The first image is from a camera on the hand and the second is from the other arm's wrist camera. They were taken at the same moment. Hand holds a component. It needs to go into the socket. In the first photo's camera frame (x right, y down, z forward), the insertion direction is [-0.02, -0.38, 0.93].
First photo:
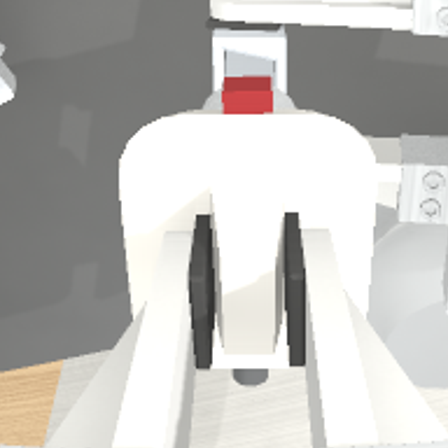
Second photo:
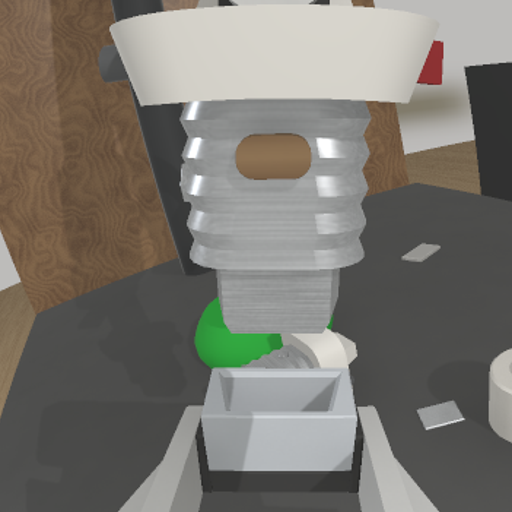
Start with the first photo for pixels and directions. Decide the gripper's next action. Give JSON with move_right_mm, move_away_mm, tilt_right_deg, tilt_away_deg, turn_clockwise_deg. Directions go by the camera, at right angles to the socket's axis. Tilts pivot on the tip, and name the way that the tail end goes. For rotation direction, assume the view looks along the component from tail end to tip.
{"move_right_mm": 0.0, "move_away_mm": -0.2, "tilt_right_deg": 0, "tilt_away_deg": 0, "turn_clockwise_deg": 0}
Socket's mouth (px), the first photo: [249, 101]
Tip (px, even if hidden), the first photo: [249, 127]
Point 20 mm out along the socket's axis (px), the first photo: [249, 131]
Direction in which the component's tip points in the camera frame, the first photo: [-0.02, -0.38, 0.93]
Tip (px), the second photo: [277, 320]
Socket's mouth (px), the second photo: [279, 390]
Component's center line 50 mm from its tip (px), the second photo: [275, 50]
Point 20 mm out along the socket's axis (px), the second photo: [278, 306]
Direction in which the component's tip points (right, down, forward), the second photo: [0.00, 0.85, 0.52]
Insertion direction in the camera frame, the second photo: [0.00, 0.85, 0.52]
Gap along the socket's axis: 16.9 mm
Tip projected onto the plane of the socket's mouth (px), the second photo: [278, 390]
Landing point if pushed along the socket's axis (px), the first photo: [249, 101]
